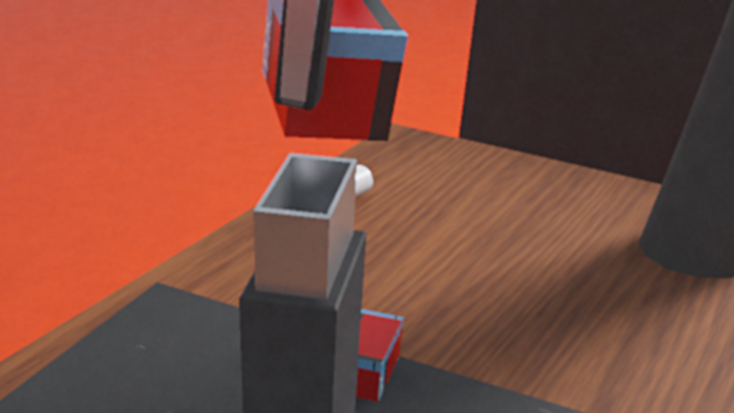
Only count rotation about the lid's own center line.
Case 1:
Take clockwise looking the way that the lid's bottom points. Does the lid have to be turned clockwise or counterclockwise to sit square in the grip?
Clockwise

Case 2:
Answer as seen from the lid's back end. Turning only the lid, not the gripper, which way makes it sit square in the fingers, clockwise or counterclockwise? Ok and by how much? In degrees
Clockwise, 22 degrees

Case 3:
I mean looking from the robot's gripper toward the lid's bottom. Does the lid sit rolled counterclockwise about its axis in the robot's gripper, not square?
Yes

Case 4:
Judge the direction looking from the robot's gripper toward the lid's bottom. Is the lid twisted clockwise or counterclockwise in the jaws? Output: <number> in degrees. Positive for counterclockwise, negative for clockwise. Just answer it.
22
